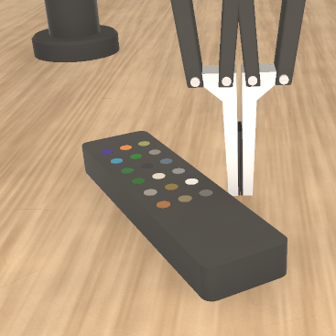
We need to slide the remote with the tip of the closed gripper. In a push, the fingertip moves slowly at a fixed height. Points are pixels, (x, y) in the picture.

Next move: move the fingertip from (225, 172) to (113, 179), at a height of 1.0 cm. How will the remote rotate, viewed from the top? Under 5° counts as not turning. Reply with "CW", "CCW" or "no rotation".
CCW
